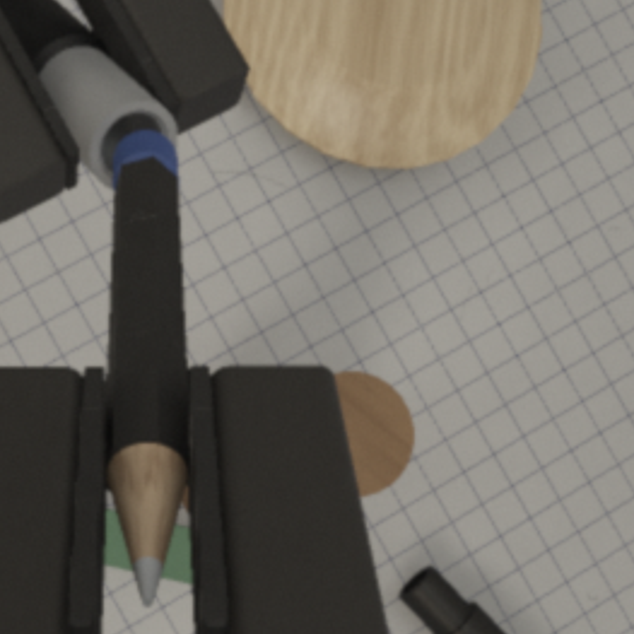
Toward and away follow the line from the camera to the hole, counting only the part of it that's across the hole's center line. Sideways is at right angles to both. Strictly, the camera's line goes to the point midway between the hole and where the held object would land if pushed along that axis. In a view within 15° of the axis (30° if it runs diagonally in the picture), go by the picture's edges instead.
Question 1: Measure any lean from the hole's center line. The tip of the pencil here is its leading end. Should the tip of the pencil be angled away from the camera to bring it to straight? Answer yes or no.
no
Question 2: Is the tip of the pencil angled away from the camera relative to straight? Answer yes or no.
yes
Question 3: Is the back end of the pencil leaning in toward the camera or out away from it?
toward
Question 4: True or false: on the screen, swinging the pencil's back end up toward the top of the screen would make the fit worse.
False
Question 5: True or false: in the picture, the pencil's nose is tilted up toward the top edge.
True
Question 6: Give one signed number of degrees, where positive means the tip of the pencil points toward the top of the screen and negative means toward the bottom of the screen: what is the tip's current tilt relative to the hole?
17
